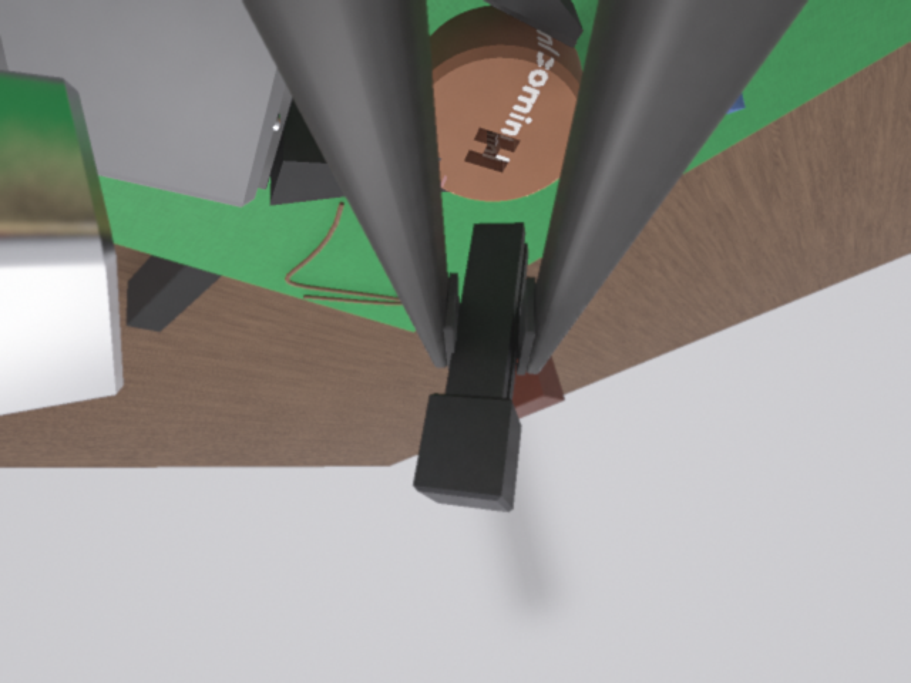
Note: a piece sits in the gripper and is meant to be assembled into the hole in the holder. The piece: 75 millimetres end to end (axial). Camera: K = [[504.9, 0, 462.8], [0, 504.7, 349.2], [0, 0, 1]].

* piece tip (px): [502, 238]
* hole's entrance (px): [491, 151]
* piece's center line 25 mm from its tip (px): [491, 313]
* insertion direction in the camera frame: [0.01, -0.88, 0.47]
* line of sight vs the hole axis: 40.8°
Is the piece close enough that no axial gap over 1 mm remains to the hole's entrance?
no
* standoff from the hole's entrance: 42 mm
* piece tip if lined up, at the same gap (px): [494, 248]
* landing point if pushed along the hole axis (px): [498, 139]
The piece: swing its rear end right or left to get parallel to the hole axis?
right
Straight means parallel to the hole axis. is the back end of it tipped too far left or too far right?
left
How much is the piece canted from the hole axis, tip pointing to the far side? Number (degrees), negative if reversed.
-3.5
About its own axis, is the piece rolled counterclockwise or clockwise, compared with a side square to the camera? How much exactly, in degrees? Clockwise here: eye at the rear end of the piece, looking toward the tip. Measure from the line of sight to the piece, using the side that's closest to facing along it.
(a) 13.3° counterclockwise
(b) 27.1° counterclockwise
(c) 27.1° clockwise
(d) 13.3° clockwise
a
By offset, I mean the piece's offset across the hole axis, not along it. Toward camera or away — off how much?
4 mm toward the camera.
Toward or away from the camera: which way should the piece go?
Away from the camera
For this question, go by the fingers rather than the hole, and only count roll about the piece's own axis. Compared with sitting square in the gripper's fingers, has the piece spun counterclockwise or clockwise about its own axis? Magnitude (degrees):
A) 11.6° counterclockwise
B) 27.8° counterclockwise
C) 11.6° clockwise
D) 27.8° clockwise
A
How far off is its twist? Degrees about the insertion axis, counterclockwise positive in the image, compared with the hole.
+32.2
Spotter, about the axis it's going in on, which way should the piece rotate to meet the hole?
Clockwise
